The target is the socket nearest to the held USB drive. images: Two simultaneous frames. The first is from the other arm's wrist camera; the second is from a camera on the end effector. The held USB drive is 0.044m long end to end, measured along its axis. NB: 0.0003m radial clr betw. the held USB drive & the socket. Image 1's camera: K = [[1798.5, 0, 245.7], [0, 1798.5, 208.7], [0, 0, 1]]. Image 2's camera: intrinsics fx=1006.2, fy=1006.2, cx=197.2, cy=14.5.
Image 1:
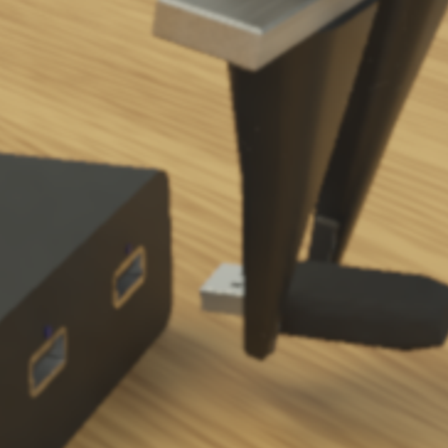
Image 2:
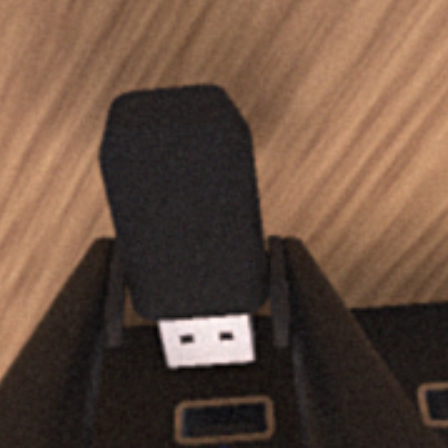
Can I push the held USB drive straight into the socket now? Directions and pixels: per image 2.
Yes. It's lined up and straight, so push it straight in.
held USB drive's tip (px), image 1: (211, 286)
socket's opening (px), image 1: (129, 276)
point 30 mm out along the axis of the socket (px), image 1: (286, 296)
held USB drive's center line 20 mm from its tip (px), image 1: (317, 300)
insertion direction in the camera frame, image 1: [-0.95, -0.10, 0.30]
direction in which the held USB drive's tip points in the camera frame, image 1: [-0.95, -0.11, 0.30]
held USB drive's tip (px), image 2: (211, 351)
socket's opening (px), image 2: (224, 420)
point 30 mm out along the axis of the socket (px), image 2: (198, 281)
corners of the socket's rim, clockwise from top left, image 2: (181, 407), (265, 401), (267, 432), (181, 438)
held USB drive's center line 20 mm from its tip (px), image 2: (193, 250)
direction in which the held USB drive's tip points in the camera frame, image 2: [0.12, 0.83, 0.55]
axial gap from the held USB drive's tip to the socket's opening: 15.8 mm
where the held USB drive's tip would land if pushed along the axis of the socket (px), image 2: (224, 420)
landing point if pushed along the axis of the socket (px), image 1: (128, 276)
